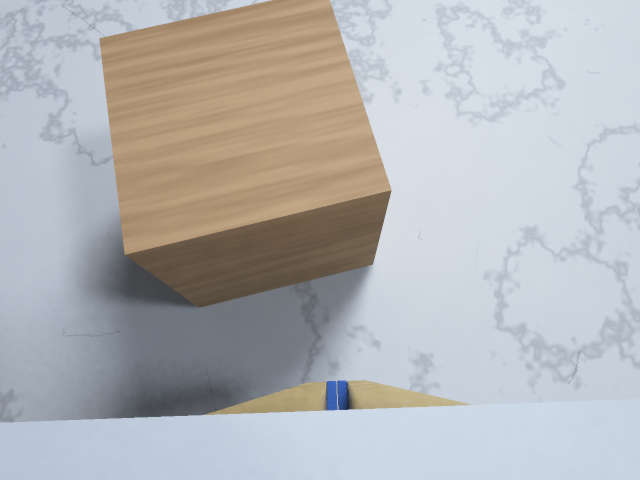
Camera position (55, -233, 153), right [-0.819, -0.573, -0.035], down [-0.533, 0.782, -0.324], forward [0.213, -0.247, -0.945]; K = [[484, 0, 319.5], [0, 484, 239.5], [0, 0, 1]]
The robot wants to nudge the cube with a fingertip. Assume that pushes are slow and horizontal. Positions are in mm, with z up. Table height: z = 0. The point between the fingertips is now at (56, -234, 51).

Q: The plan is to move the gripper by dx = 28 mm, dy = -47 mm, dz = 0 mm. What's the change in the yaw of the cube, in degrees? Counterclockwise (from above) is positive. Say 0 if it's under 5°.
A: 19

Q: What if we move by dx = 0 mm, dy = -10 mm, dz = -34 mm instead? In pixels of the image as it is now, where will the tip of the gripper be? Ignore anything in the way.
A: (359, 366)

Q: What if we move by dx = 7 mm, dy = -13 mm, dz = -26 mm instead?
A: (342, 340)

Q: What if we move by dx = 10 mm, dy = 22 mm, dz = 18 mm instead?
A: (206, 476)
